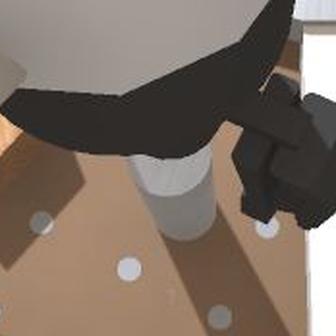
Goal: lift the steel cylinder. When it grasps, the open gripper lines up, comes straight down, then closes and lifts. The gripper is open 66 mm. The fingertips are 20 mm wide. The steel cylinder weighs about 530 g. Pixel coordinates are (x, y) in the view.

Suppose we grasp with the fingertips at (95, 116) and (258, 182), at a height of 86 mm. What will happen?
It's held firmly, and lifts cleanly.
